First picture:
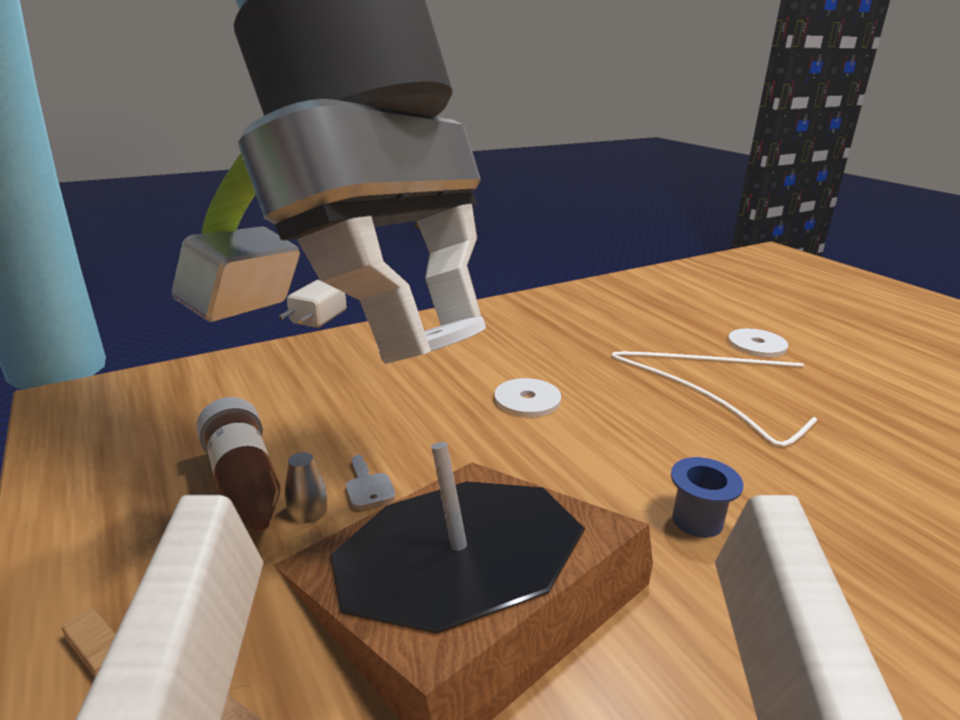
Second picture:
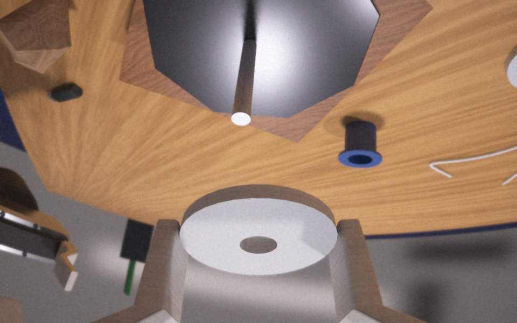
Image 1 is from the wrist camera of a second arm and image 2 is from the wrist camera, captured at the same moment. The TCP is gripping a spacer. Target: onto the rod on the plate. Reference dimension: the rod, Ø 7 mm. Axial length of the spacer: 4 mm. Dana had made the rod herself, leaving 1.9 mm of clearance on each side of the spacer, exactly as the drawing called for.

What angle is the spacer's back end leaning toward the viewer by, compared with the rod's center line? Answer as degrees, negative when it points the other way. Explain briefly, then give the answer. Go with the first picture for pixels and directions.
Leading end at (434, 343)
10 mm back along its center line: (426, 321)
If it were straight, that would be at (429, 320)
The difference has a component of 0.6 px away from the viewer
At about 0.47 px/mm, that's 0.6 / 0.47 = 1.3 mm
Its back end leans asin(1.3 / 10) = 7° that way, so its leading end points toward the viewer
Final answer: -7
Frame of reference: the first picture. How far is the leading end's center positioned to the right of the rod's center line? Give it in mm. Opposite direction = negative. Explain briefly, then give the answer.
Leading end at (434, 343), rod at (439, 445)
Gap along the axis ≈ 42.4 mm
Pushed straight on, it lands at (451, 437)
Its miss has a component of 14.0 px to the right
Scale that way ≈ 2.34 px/mm
Offset = 14.0 / 2.34 = 6.0 mm
Final answer: 6.0
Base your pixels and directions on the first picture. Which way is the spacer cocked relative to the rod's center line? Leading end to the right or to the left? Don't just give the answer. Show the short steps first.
Leading end at (434, 343)
10 mm back along its center line: (426, 321)
If it were straight, that would be at (429, 320)
The difference has a component of 3.1 px to the left
At about 2.43 px/mm, that's 3.1 / 2.43 = 1.3 mm
Its back end leans asin(1.3 / 10) = 7° that way, so its leading end points to the right
Final answer: right
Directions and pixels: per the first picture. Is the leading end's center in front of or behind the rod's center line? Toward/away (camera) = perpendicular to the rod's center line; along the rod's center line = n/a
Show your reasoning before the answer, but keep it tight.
The first picture: leading end at (434, 343), rod at (439, 445)
The second picture: leading end at (258, 232), rod at (240, 119)
Let g be the gap along the axis, d the offset away from the first picture's camera, and s the offset to the right in the first picture
s ≈ 6.0 mm
In the first picture it looks 41.6 mm out along the axis: 0.93 g + 0.38 d = 41.6
In the second picture it looks 8.6 mm across the axis (right is positive): 0.8 d + 0.59 s = 8.6
Solving: g = 42.1 mm, d = 6.3 mm
Final answer: behind
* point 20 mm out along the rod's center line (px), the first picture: (430, 401)
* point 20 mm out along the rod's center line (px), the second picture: (235, 164)
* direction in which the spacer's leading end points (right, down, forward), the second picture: [0.00, -0.72, 0.70]
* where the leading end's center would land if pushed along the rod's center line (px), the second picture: (263, 123)
